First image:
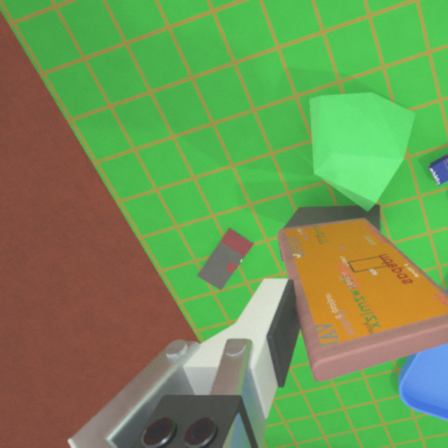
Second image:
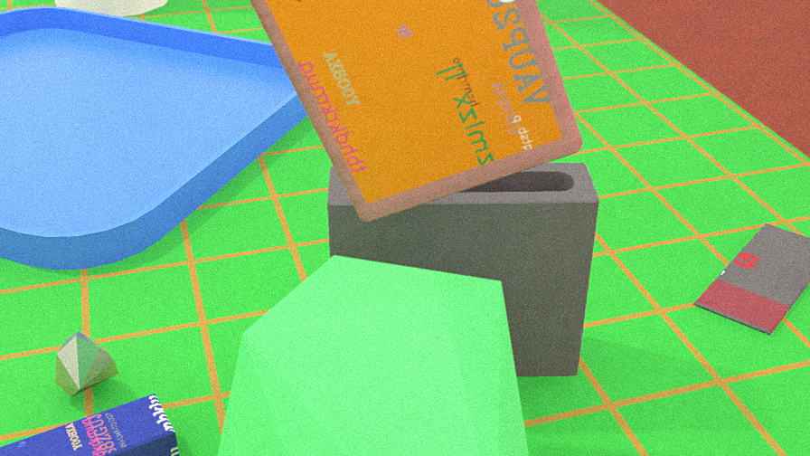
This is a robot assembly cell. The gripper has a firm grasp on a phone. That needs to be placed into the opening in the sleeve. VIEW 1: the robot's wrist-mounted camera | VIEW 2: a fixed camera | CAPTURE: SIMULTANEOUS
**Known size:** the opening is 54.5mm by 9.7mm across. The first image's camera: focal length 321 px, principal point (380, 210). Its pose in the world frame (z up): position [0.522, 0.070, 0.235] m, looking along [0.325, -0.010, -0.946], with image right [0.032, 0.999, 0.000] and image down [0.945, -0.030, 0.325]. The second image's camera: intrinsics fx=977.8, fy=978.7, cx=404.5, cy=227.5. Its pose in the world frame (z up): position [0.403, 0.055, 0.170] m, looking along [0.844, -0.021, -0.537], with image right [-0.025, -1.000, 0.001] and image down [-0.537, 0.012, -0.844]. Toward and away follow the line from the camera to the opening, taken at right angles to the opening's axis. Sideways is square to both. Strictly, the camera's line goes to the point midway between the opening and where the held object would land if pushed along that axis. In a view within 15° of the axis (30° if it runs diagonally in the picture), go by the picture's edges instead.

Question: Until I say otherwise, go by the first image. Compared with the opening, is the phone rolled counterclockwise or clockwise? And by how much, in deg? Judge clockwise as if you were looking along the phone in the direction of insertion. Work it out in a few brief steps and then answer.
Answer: Across its tip, its midline runs from (279, 234) to (365, 222)
Matched to the opening, that would run from (279, 235) to (365, 221)
So it's rolled about 2° clockwise
Answer: clockwise, 2°
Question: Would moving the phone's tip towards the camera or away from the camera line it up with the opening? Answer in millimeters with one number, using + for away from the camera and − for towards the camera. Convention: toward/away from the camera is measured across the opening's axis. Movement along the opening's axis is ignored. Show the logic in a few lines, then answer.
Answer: The first image: tip at (324, 228), opening at (329, 246)
The second image: tip at (469, 181), opening at (461, 182)
Let g be the gap along the axis, d the offset away from the first image's camera, and s the offset to the right in the first image
s ≈ -7.0 mm
In the first image it looks -9.1 mm out along the axis: 0.45 g + 0.89 d + 0.03 s = -9.1
In the second image it looks 0.3 mm out along the axis: 0.87 g + 0.47 d + 0.16 s = 0.3
Solving: g = 9.7 mm, d = -14.9 mm
Answer: 14.9
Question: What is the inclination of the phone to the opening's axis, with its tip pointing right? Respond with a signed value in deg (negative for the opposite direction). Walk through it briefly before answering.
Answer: Tip at (324, 228)
50 mm back along its center line: (348, 265)
If it were straight, that would be at (305, 272)
The difference has a component of 38.5 px right
At about 2.3 px/mm, that's 38.5 / 2.3 = 16.7 mm
Its tail end leans asin(16.7 / 50) = 20° that way, so its tip points left
Answer: -20
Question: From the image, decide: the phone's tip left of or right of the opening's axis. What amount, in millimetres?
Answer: left, 7.0 mm
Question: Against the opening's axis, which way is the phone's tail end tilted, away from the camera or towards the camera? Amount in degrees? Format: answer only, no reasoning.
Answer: towards, 10°
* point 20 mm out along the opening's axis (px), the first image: (324, 262)
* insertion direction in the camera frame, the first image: [0.00, -0.33, 0.95]
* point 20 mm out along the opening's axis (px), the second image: (463, 106)
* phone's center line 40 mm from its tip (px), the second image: (402, 21)
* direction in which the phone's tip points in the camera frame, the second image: [0.37, 0.77, 0.52]
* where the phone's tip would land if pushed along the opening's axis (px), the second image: (468, 218)
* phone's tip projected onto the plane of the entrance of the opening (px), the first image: (327, 222)
